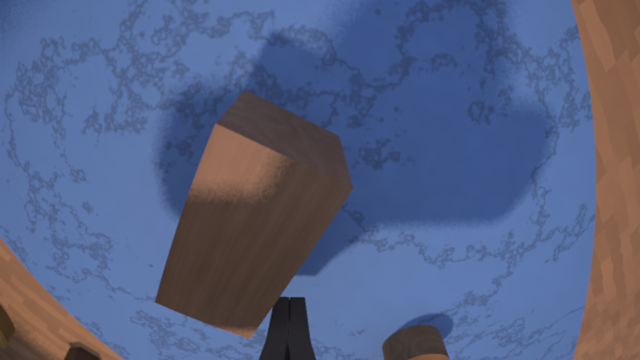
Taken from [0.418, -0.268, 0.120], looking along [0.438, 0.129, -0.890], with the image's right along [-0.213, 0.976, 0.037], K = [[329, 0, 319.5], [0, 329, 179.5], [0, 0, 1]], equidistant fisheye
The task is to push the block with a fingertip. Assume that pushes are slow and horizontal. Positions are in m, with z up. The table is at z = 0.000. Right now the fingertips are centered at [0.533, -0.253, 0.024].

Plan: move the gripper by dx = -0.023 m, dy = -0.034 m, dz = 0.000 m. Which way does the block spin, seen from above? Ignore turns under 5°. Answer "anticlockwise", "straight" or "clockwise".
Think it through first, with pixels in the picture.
The push goes from [290, 312] to [215, 262].
In the picture, it goes mostly left.
The center of mass is at [244, 220]. Projected to the push's height, it's at [243, 224].
The push's line passes below the center of mass.
Pushing left, below the center of mass, turns it clockwise.
Answer: clockwise

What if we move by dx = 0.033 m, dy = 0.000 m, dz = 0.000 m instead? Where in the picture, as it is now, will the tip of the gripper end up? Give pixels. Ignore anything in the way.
[280, 350]

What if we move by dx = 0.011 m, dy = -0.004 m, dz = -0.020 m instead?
[280, 295]

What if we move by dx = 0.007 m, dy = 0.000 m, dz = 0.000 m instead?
[288, 321]

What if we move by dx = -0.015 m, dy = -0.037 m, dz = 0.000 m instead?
[208, 276]
